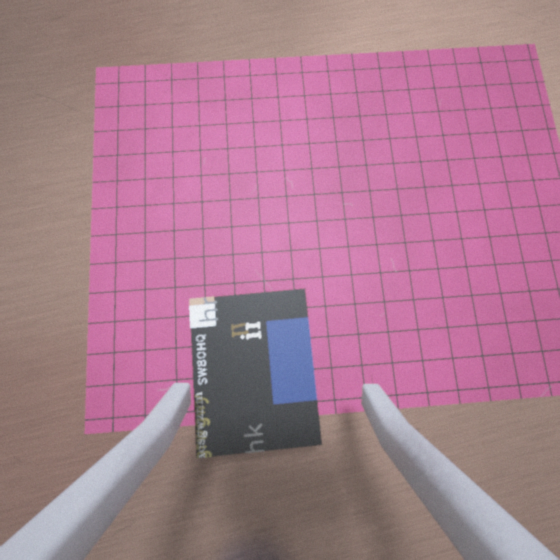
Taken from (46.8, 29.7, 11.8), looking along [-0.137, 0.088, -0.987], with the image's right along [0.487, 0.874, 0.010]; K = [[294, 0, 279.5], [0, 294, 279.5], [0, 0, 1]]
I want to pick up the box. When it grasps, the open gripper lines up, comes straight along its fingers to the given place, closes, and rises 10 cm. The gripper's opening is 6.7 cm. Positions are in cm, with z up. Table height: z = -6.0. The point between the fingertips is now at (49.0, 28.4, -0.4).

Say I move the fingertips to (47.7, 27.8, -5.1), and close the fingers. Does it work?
Yes.

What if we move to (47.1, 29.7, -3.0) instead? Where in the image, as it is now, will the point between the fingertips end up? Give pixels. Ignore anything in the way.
(280, 333)

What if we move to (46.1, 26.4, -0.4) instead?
(196, 353)

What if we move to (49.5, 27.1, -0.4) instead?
(253, 422)

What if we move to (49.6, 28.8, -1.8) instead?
(290, 394)
